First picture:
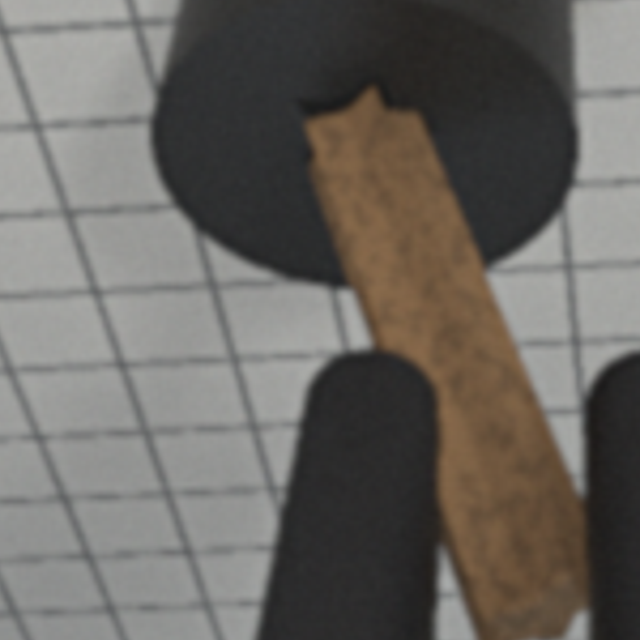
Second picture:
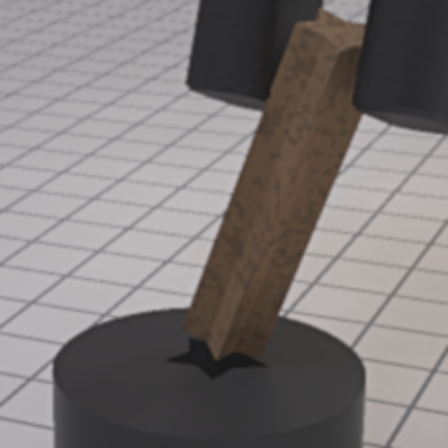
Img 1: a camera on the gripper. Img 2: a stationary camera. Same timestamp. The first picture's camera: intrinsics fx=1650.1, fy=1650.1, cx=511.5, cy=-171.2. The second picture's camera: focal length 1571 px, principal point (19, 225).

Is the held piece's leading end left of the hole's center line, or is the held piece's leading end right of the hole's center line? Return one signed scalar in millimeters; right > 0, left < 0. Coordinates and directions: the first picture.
-0.5
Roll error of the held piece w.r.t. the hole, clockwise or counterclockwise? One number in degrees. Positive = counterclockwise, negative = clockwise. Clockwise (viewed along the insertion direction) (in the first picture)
-3
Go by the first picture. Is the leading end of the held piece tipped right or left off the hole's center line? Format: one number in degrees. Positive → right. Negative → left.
-21
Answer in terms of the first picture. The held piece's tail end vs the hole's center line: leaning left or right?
right
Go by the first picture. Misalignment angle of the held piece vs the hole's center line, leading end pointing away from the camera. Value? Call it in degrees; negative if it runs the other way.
-3
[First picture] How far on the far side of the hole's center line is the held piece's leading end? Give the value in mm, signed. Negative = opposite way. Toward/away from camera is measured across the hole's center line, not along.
-2.2
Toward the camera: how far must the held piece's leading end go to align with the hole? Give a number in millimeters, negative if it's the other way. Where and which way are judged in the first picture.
-2.2
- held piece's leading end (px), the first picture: (356, 129)
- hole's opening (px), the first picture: (361, 129)
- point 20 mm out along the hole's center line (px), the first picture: (345, 292)
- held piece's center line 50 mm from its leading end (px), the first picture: (544, 616)
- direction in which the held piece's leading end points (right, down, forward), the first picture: [-0.36, -0.62, 0.70]
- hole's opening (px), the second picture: (217, 356)
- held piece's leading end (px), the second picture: (222, 336)
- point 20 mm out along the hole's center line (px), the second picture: (219, 223)
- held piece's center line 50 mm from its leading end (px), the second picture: (343, 31)
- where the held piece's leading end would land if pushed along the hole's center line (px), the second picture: (222, 350)
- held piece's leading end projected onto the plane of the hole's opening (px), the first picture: (358, 113)
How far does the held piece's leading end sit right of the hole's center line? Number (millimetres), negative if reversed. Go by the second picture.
0.8
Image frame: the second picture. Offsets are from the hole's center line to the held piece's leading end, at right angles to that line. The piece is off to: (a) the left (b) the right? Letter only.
b
